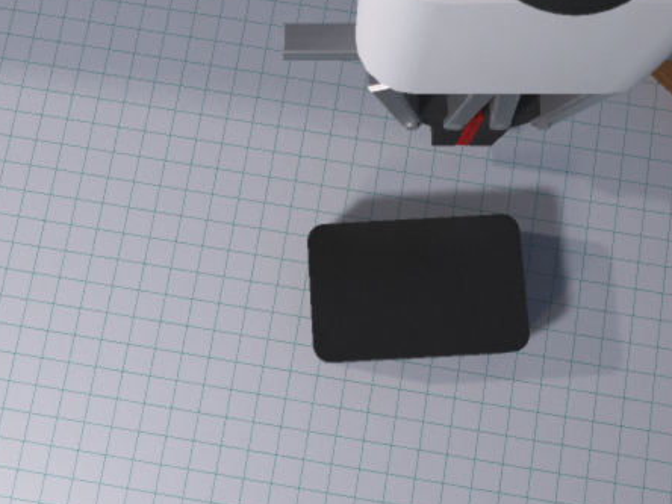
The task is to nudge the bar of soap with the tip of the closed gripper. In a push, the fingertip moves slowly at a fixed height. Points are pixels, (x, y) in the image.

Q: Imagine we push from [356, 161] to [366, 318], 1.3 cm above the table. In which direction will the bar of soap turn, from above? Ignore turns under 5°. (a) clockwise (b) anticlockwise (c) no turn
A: b
